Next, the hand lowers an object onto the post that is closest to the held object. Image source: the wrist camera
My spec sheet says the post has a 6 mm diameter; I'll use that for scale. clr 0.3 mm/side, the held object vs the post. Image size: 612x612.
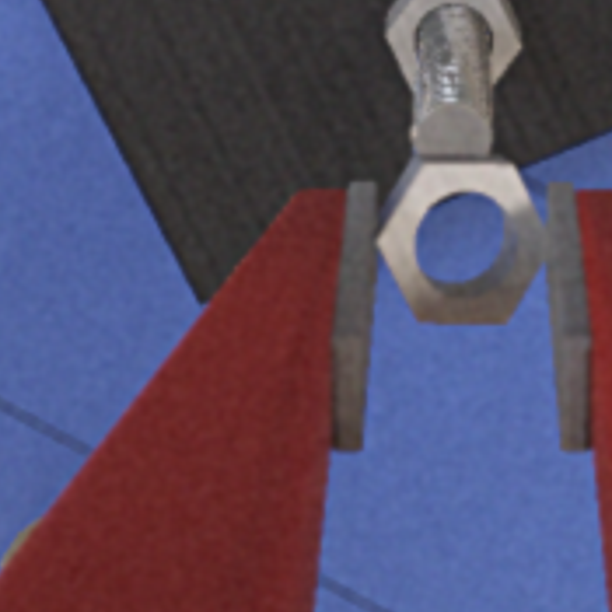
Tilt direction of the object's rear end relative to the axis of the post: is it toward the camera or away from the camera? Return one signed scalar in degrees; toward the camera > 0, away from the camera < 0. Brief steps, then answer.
Leading end at (454, 230)
10 mm back along its center line: (478, 258)
If it were straight, that would be at (453, 311)
The difference has a component of 47.9 px toward the camera
At about 15.47 px/mm, that's 47.9 / 15.47 = 3.1 mm
Its rear end leans asin(3.1 / 10) = 18° that way, so its leading end points away from the camera
Answer: 18
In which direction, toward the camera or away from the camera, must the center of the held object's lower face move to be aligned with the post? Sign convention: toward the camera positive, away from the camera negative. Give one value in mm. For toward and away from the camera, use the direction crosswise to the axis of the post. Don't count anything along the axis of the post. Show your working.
Leading end at (454, 230), post at (452, 141)
Gap along the axis ≈ 14.2 mm
Pushed straight on, it lands at (455, 133)
Its miss has a component of 7.5 px toward the camera
Scale that way ≈ 13.01 px/mm
Offset = 7.5 / 13.01 = 0.6 mm
Answer: -0.6
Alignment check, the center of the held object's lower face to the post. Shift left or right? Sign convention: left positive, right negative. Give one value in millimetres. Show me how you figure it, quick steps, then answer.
Leading end at (454, 230), post at (452, 141)
Gap along the axis ≈ 14.2 mm
Pushed straight on, it lands at (455, 133)
Its miss has a component of 2.6 px right
Scale that way ≈ 13.91 px/mm
Offset = 2.6 / 13.91 = 0.2 mm
Answer: 0.2
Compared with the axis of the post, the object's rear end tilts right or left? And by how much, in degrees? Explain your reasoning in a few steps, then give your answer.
Leading end at (454, 230)
10 mm back along its center line: (478, 258)
If it were straight, that would be at (453, 311)
The difference has a component of 23.8 px right
At about 16.79 px/mm, that's 23.8 / 16.79 = 1.4 mm
Its rear end leans asin(1.4 / 10) = 8° that way, so its leading end points left
Answer: right, 8°
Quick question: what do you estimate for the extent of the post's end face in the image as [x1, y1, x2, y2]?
[412, 103, 492, 178]
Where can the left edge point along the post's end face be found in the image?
(412, 140)
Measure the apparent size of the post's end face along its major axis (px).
81 px
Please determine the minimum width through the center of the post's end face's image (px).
74 px
